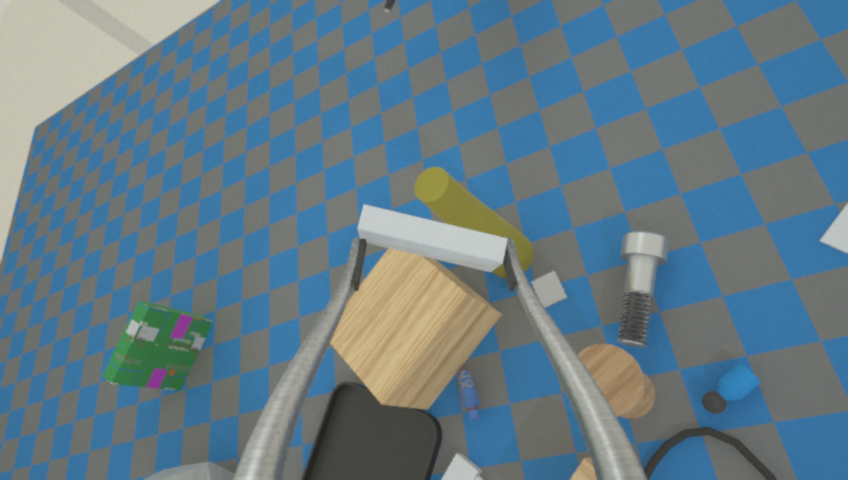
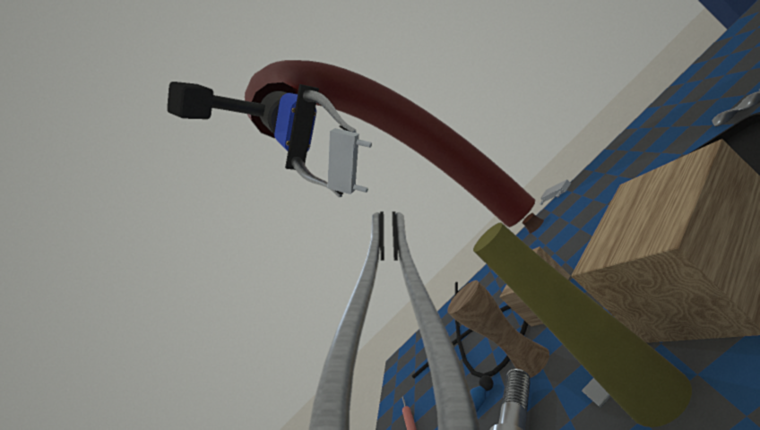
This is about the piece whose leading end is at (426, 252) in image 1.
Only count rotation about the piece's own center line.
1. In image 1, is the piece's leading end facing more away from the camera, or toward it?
Away

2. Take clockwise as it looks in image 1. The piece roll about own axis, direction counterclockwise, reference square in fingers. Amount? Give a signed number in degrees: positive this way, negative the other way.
-12.8

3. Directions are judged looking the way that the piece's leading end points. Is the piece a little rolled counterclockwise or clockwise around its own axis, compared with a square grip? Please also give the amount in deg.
Clockwise, 12.8°

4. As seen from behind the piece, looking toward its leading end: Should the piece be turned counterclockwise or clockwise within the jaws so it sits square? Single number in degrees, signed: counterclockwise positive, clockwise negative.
12.8

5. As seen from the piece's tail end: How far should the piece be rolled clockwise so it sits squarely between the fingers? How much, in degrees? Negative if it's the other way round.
-12.8
